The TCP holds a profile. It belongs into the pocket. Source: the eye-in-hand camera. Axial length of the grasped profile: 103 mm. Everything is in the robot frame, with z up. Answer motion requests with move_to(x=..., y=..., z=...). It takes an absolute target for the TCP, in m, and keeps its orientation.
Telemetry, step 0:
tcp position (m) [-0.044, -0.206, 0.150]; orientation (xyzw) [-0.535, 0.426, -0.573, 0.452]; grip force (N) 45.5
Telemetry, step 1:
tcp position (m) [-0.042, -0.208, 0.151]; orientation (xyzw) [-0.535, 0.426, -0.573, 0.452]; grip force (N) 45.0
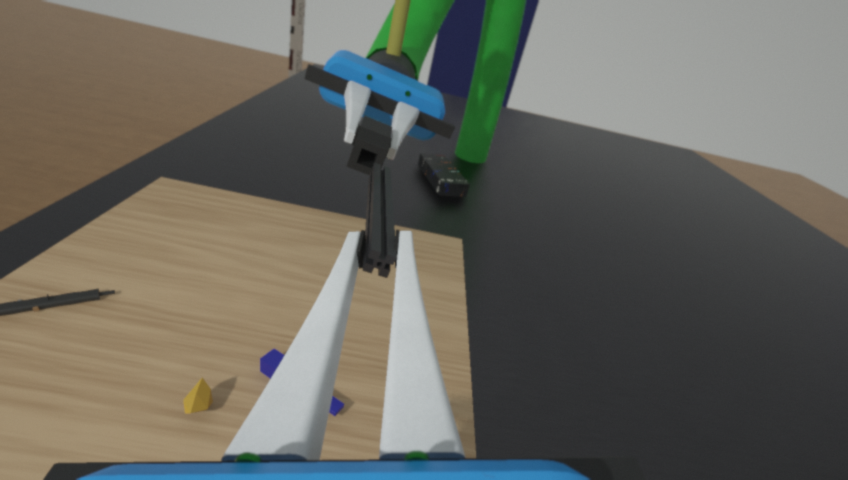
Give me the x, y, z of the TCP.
[-0.042, -0.208, 0.151]
